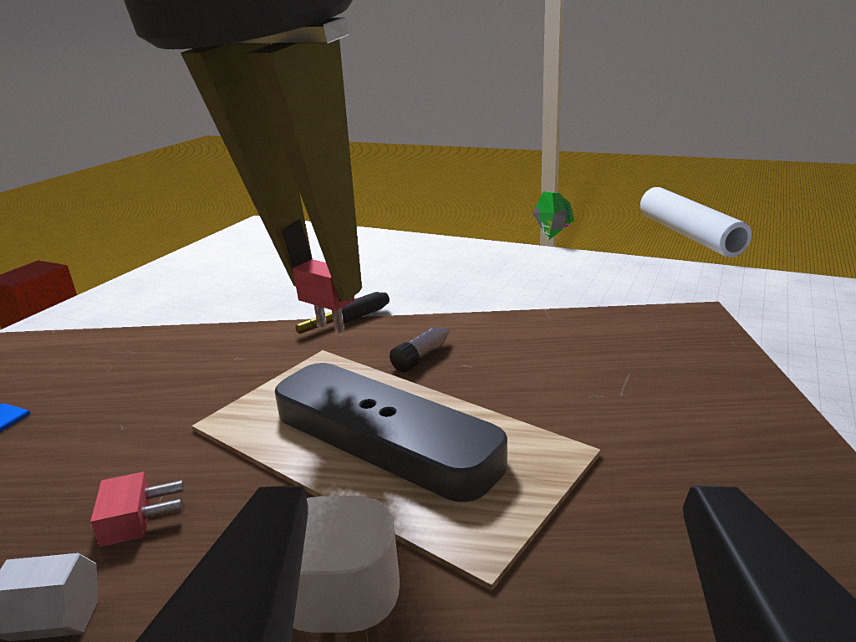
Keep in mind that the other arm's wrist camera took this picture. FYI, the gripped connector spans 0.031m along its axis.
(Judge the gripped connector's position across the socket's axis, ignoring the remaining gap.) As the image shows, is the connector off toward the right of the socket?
No
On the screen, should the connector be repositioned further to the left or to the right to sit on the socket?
It should be repositioned further to the right.
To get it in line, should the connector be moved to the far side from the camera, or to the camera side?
To the camera side, 38.8 mm.
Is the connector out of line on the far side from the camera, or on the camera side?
On the far side from the camera, 38.8 mm.
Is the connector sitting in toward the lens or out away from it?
out
